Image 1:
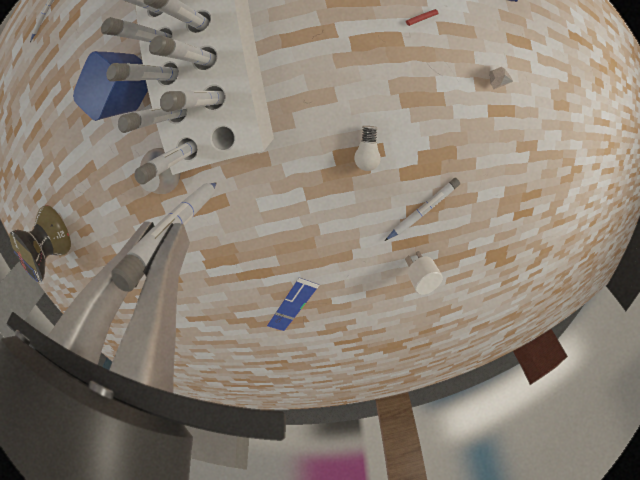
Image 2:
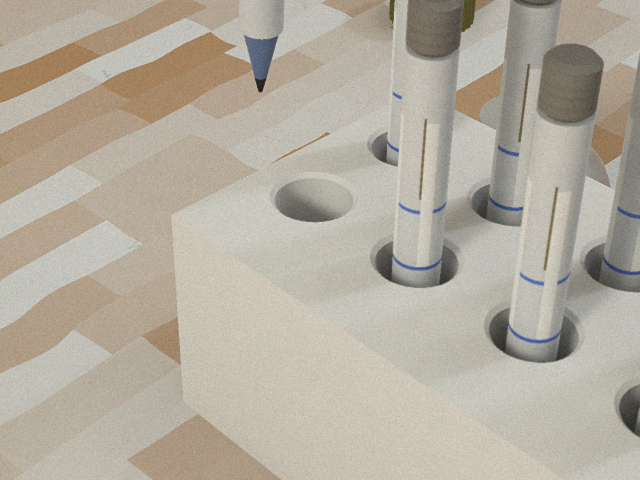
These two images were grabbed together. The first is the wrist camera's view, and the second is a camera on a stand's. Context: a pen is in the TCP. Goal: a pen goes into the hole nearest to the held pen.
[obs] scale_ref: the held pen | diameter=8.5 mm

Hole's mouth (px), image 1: (222, 138)
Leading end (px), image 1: (216, 182)
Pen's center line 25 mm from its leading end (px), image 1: (200, 197)
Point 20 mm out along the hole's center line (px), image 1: (210, 145)
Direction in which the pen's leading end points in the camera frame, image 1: [-0.05, -0.48, 0.87]
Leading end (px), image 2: (260, 91)
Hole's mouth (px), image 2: (313, 196)
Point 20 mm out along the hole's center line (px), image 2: (315, 103)
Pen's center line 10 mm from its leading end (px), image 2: (261, 47)
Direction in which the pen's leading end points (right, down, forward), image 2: [-0.04, 0.76, 0.65]
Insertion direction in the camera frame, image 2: [-0.01, 0.80, 0.60]
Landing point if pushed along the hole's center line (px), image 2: (260, 128)
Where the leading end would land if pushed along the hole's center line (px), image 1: (220, 178)
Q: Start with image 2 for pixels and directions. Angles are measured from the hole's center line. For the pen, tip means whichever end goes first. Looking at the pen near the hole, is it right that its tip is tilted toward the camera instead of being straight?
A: No
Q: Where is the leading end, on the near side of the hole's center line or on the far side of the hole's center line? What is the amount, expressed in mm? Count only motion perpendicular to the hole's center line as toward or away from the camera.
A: 24 mm to the far side
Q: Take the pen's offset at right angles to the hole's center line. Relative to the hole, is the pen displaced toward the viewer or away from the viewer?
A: Away from the viewer
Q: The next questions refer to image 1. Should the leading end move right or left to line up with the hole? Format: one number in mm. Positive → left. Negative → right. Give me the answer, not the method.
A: -5
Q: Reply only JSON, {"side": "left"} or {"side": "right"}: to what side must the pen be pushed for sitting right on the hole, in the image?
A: {"side": "right"}
